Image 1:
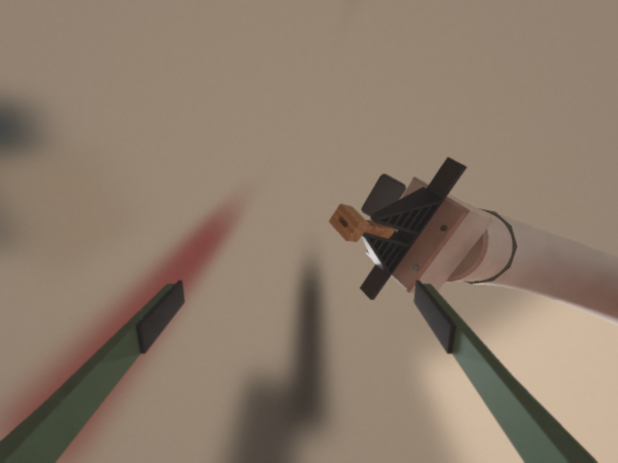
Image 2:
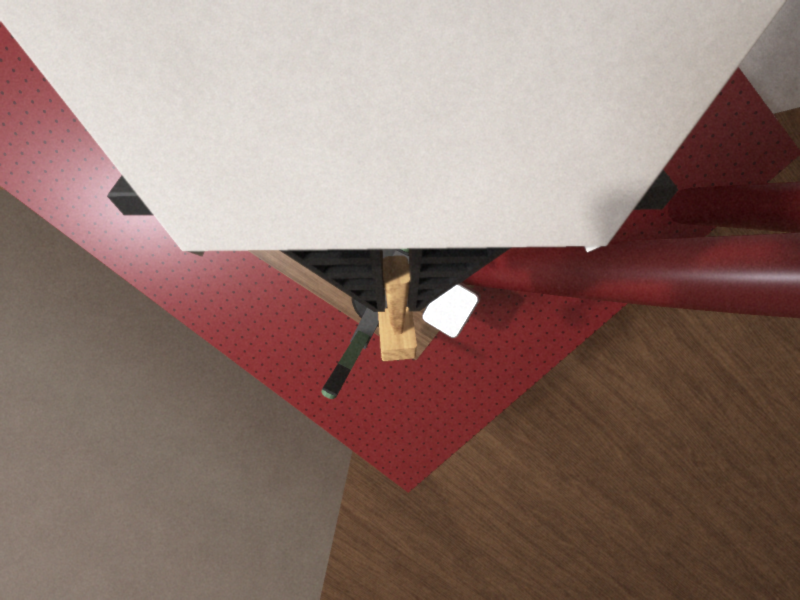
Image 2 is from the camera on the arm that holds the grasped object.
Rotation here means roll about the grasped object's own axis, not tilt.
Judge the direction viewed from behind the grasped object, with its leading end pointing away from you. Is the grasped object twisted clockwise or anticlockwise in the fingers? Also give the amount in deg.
anticlockwise, 5 deg

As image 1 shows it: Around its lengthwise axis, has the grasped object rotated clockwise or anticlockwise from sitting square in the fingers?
clockwise

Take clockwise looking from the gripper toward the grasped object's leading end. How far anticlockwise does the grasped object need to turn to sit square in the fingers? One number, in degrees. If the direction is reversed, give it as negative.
-5

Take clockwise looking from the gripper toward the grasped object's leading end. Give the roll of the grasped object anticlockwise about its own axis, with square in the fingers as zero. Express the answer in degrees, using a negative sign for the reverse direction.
5
